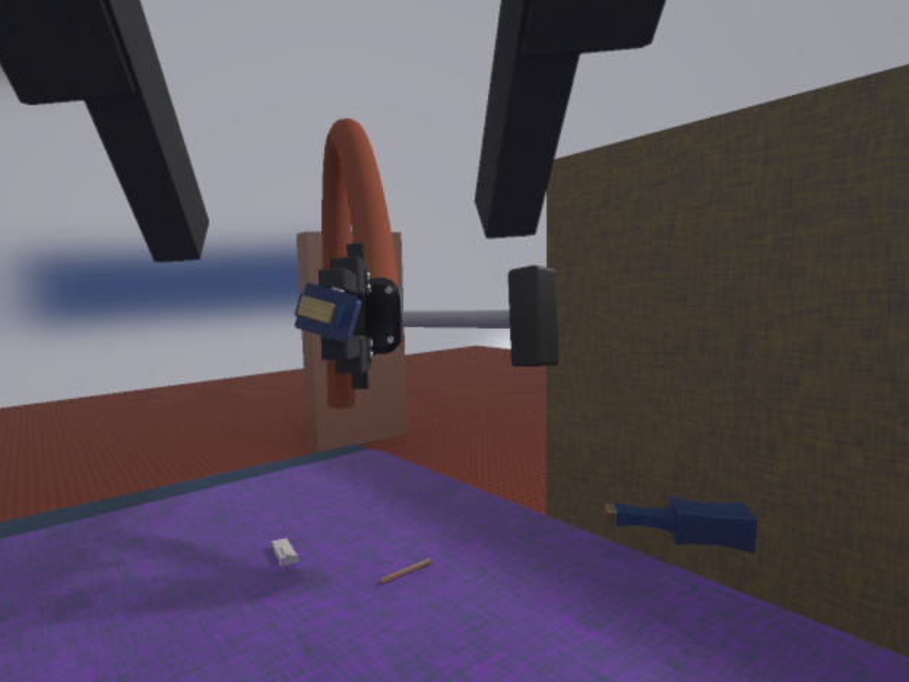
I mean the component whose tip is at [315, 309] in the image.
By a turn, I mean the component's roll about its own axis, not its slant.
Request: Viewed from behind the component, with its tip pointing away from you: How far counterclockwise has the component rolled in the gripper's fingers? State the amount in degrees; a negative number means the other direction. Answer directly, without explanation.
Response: 19
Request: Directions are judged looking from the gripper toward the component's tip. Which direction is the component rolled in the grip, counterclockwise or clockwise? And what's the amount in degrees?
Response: Counterclockwise, 19°
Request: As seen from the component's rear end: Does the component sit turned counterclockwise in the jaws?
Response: Yes
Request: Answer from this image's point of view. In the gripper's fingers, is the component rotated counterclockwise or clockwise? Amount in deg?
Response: Clockwise, 19°
